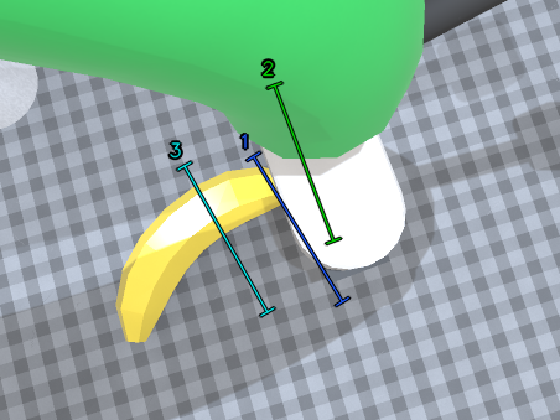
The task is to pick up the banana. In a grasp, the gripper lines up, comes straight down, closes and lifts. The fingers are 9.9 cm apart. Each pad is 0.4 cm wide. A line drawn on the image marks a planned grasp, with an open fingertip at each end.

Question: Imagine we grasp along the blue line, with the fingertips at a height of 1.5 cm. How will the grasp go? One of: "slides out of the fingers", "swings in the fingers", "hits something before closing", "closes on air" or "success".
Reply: slides out of the fingers
